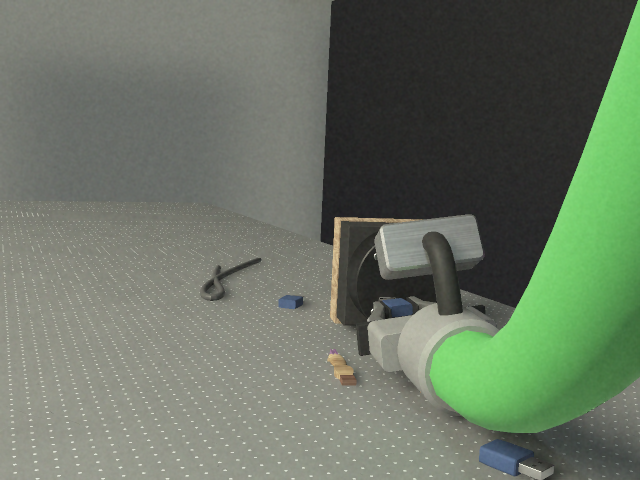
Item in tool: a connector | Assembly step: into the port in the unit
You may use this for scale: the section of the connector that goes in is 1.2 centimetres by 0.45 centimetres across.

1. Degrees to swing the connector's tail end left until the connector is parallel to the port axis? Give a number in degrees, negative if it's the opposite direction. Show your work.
Tip at [385, 301]
30 mm back along its center line: [401, 310]
If it were straight, that would be at [396, 309]
The difference has a component of 4.6 px right
At about 1.32 px/mm, that's 4.6 / 1.32 = 3.5 mm
Its tail end leans asin(3.5 / 30) = 7° that way, so its tip points left
=> +7
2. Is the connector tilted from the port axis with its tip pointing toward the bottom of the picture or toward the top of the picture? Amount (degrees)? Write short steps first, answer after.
Tip at [385, 301]
30 mm back along its center line: [401, 310]
If it were straight, that would be at [396, 309]
The difference has a component of 0.3 px toward the bottom of the picture
At about 1.33 px/mm, that's 0.3 / 1.33 = 0.2 mm
Its tail end leans asin(0.2 / 30) = 0° that way
=> 0°
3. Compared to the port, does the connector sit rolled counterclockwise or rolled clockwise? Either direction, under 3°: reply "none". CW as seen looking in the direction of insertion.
counterclockwise
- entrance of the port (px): [387, 301]
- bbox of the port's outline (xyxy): [379, 297, 395, 304]
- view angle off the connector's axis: 25°
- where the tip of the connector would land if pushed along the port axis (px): [385, 300]
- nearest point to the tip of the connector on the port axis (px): [387, 301]
